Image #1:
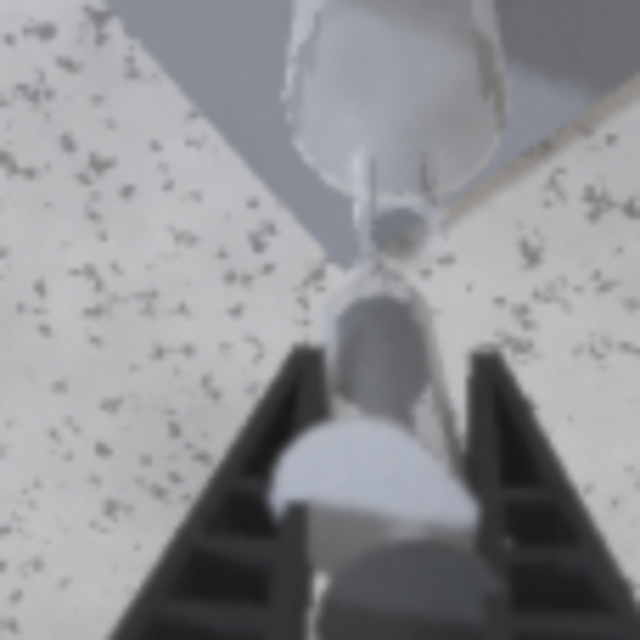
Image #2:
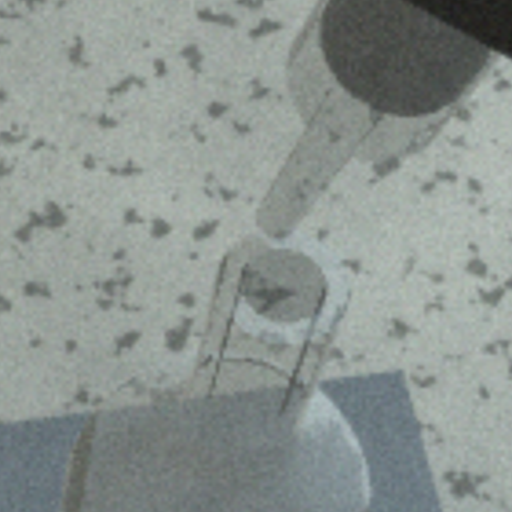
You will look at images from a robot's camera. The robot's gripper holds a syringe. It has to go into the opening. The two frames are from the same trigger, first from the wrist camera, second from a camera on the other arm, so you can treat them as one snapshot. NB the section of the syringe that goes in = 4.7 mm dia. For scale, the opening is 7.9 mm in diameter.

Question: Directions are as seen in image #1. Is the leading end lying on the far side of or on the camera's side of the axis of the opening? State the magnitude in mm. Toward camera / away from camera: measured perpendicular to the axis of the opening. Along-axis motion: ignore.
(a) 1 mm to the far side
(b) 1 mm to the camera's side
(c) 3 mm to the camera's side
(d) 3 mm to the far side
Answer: d
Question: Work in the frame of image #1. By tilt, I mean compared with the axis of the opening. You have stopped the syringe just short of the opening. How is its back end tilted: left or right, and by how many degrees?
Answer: Right, 2°
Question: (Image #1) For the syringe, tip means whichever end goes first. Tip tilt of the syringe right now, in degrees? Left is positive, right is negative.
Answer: +2°
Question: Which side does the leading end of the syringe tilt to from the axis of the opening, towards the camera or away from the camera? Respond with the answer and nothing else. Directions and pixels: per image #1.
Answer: away
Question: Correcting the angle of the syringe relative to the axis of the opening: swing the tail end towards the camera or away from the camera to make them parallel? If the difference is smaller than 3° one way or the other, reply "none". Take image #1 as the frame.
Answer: away
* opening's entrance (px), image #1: (400, 234)
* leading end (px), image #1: (369, 265)
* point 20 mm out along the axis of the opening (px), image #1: (403, 314)
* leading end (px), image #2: (275, 219)
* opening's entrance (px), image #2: (283, 285)
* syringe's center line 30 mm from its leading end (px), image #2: (408, 26)
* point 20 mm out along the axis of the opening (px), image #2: (328, 145)
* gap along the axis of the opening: 3 mm
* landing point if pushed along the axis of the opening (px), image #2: (270, 236)
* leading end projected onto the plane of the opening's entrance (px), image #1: (369, 255)
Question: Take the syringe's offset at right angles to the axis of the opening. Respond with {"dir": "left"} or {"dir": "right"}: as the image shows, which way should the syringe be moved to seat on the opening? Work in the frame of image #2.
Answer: {"dir": "right"}
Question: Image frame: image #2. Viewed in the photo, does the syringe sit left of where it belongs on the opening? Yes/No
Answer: Yes
